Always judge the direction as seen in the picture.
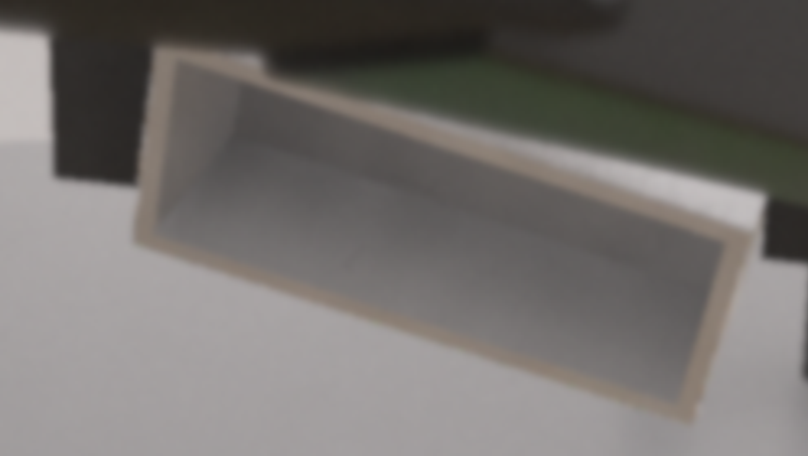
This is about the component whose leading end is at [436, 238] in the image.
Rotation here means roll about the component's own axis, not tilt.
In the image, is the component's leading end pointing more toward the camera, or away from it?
toward
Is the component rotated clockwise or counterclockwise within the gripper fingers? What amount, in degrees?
clockwise, 13°
